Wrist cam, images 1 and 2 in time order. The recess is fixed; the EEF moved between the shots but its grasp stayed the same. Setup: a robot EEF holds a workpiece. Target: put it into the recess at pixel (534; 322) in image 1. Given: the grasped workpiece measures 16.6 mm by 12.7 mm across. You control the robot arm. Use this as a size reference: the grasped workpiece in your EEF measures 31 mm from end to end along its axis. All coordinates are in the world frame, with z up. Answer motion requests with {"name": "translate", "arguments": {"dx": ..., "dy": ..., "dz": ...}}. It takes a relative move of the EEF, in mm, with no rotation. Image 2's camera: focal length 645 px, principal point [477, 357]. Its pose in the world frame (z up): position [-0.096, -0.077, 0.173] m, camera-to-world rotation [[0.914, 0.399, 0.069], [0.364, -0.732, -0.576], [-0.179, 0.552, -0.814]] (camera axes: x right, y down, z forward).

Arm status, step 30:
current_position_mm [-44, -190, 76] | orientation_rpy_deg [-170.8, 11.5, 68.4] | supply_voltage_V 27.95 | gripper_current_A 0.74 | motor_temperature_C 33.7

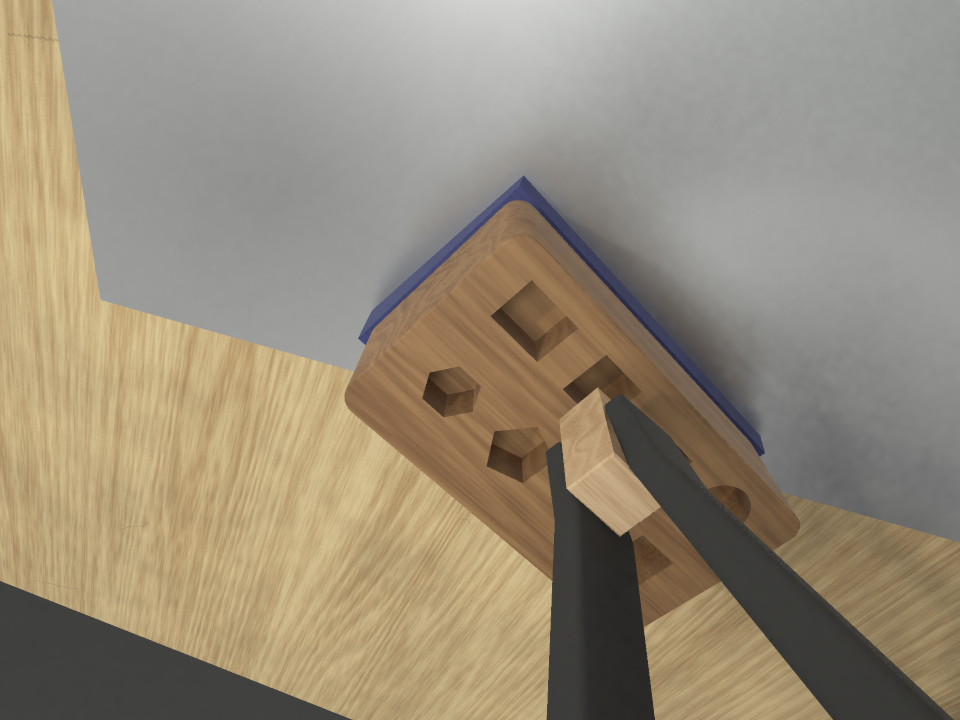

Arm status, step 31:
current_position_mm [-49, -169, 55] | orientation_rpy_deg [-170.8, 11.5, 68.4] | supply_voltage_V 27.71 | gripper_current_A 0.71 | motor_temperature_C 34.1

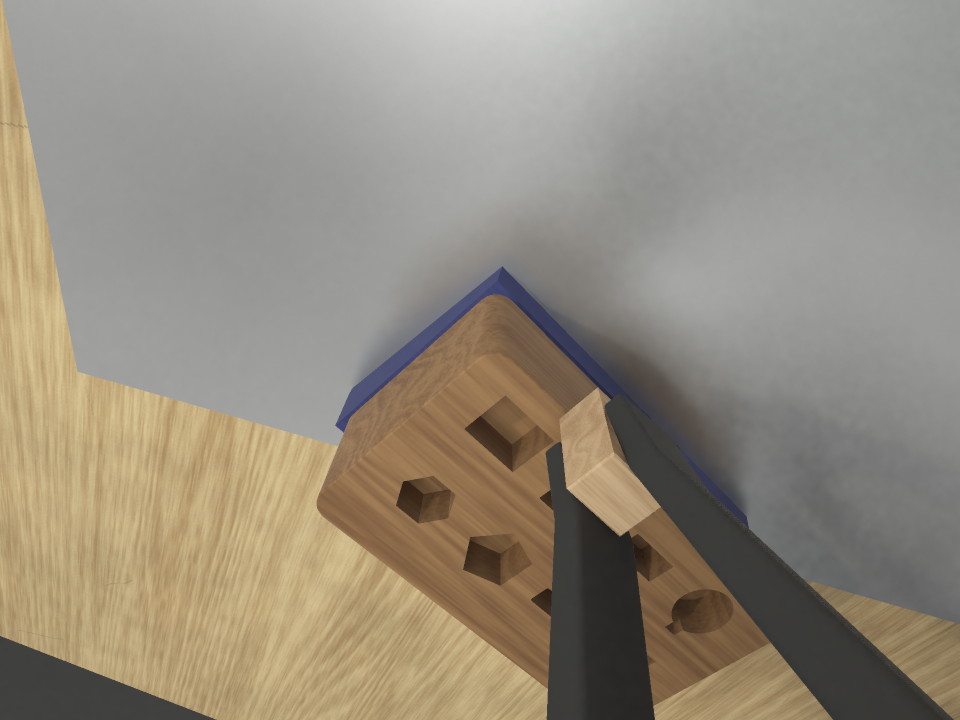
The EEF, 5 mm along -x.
{"name": "translate", "arguments": {"dx": -5, "dy": 0, "dz": 0}}
